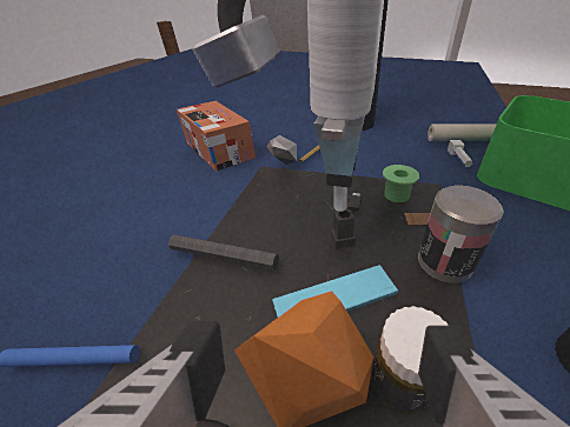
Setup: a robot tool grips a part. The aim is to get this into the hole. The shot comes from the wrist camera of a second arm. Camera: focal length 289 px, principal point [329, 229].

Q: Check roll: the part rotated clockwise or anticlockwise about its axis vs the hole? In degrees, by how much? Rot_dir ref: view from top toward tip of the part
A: Can't tell exactly from this view: probably between 30° clockwise and 7° anticlockwise. I'd look again from closer, or from another side.
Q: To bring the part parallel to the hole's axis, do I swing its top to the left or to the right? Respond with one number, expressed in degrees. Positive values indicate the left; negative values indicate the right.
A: -1
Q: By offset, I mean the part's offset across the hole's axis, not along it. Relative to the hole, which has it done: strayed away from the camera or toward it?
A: toward
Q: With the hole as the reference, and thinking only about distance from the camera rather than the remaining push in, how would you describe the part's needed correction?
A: Further from the camera
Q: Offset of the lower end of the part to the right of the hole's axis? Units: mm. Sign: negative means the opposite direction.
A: -3.6
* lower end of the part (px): [340, 208]
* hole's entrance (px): [344, 214]
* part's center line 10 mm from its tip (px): [340, 197]
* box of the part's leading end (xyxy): [334, 204, 346, 211]
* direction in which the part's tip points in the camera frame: [0.01, 0.79, 0.61]
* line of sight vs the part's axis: 57°
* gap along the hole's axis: 9.7 mm
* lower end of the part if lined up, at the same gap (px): [344, 205]
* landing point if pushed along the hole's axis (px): [339, 217]
